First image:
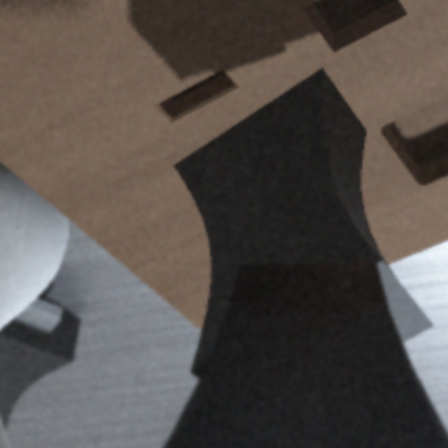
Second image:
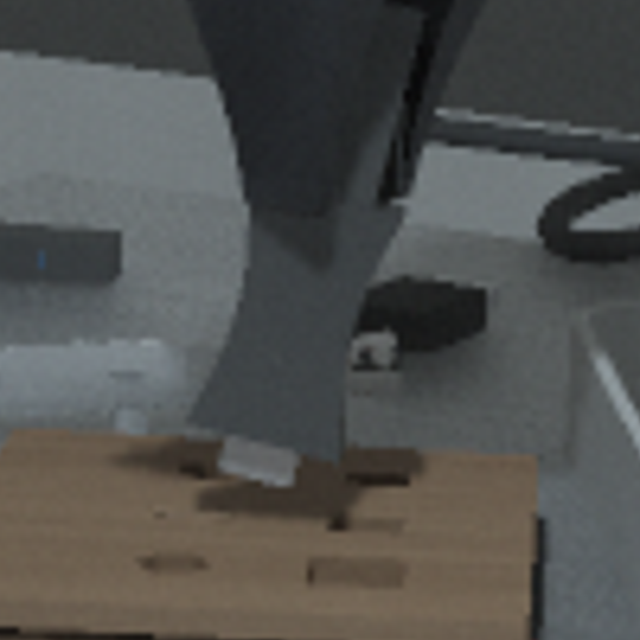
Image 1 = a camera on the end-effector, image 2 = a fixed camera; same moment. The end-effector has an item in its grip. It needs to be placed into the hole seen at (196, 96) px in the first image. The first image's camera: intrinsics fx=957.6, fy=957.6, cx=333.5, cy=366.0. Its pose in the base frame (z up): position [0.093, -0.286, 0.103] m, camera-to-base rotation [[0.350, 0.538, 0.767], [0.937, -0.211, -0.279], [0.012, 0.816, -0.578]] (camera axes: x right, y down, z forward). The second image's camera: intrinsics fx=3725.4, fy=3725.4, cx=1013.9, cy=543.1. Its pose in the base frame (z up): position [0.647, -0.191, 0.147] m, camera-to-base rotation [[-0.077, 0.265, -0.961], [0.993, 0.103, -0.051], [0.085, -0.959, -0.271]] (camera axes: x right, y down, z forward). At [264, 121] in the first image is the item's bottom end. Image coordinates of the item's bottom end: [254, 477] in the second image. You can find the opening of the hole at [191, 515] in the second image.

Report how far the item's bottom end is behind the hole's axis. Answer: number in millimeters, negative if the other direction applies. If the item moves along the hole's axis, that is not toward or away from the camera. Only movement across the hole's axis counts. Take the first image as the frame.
-2.8
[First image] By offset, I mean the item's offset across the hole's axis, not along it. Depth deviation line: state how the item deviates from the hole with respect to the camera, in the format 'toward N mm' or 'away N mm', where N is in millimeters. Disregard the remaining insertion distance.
toward 2.8 mm
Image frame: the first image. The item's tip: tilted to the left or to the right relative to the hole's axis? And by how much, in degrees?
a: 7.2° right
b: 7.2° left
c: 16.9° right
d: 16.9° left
b
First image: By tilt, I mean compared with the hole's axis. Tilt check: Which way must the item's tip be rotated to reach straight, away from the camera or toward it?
The tip must be rotated 10.2° toward the camera.
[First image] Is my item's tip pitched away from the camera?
Yes.
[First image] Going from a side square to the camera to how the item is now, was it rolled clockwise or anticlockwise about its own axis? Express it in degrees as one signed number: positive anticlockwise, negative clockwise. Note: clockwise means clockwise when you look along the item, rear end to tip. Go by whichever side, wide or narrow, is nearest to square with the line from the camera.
+23.9
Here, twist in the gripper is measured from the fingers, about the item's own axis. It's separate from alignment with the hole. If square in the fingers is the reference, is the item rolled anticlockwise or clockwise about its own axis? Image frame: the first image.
anticlockwise
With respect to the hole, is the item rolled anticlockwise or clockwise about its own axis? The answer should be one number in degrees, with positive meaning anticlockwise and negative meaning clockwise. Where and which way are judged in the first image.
-0.3
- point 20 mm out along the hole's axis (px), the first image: [184, 207]
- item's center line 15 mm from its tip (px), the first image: [279, 192]
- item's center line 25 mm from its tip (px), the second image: [300, 302]
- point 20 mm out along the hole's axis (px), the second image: [195, 373]
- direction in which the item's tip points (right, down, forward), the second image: [-0.28, 0.94, 0.19]
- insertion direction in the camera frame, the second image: [-0.09, 0.96, 0.27]
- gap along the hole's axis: 6.8 mm
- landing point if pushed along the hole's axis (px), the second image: [253, 525]
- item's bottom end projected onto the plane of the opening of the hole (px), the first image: [266, 86]
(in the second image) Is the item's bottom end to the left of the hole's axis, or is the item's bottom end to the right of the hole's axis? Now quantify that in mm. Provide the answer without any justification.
8.3 mm right
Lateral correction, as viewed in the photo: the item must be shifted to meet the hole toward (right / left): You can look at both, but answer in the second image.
Left
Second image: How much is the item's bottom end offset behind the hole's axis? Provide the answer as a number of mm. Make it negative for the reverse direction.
-4.2
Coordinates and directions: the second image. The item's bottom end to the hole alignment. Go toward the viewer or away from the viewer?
away
